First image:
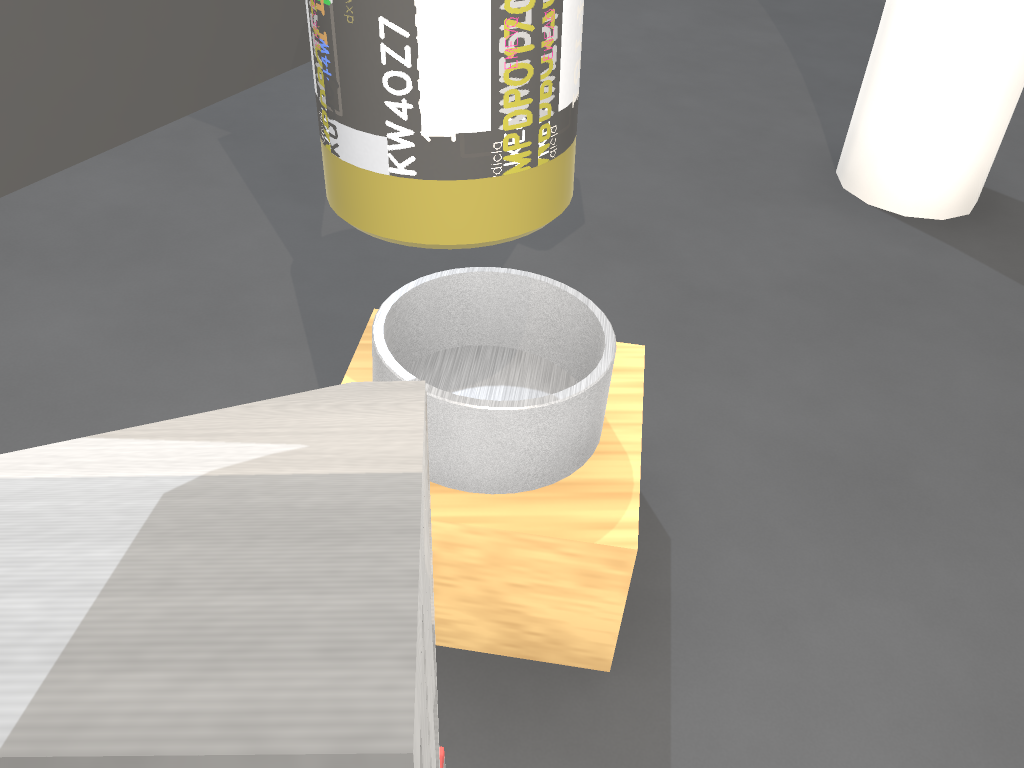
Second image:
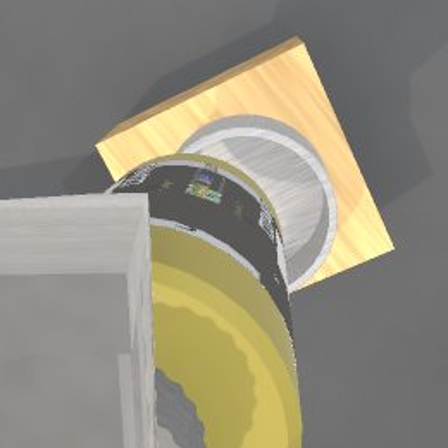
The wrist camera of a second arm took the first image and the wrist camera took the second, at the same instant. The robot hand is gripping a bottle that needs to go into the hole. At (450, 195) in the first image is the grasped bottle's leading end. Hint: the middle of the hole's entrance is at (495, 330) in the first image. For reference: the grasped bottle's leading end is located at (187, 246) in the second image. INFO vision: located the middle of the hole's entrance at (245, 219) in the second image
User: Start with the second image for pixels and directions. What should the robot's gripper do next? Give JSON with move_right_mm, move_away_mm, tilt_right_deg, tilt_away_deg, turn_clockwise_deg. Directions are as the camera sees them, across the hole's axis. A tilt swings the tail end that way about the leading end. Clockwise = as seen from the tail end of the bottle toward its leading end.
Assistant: {"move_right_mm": 15.5, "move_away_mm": 2.1, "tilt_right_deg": 1, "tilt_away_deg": 4, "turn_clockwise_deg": 0}
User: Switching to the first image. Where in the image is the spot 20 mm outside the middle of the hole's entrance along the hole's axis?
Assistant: (500, 261)
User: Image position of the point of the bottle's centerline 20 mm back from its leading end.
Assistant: (448, 103)
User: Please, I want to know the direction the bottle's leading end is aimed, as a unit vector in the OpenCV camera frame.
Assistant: [-0.01, 0.81, 0.59]
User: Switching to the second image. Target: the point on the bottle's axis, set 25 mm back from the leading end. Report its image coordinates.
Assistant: (176, 274)
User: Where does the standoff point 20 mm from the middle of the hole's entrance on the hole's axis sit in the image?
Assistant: (243, 238)
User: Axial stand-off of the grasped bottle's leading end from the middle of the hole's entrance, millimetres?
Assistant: 41 mm
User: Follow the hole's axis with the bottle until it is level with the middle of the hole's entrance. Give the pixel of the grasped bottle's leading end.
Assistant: (199, 205)
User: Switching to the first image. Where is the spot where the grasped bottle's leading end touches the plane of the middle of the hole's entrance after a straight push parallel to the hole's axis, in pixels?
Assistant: (444, 351)
